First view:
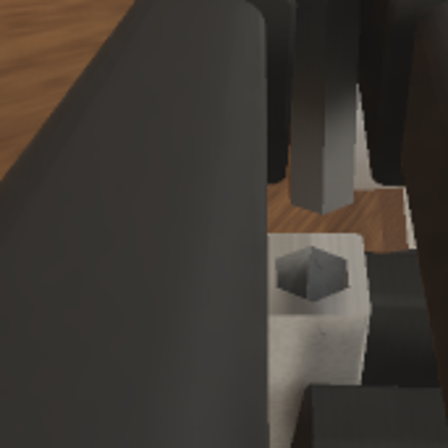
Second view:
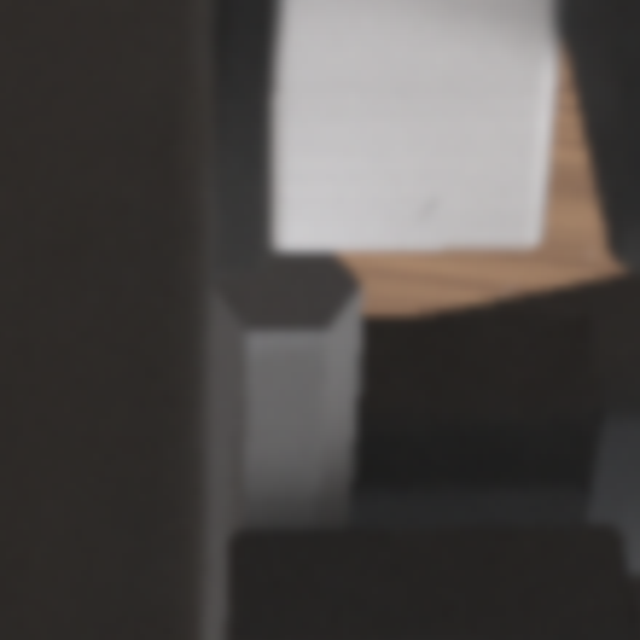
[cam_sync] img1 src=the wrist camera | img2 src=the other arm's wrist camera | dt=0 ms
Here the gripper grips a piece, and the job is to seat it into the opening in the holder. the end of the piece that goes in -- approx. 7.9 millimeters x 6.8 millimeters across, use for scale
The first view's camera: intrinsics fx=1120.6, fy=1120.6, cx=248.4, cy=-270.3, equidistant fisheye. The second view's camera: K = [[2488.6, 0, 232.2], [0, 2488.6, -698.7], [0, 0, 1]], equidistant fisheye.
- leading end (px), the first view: x=320, y=192
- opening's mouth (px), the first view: x=311, y=273
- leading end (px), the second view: x=286, y=284
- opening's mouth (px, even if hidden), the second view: x=399, y=167
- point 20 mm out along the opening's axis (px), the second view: x=384, y=433
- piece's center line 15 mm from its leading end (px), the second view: x=279, y=464
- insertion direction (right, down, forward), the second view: [0.00, -0.93, -0.37]
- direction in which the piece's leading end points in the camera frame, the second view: [0.01, -0.91, -0.41]
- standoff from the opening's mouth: 7.4 mm
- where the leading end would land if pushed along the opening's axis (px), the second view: x=288, y=178
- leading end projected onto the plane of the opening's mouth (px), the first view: x=316, y=240
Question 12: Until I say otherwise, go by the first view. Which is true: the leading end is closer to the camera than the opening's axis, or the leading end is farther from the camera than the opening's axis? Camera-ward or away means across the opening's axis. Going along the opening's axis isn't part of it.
farther
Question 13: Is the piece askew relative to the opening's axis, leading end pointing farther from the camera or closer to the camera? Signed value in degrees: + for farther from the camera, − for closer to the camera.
0
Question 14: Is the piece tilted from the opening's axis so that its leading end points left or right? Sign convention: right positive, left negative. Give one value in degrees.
3
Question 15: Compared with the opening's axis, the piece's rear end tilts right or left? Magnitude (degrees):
left, 3 degrees
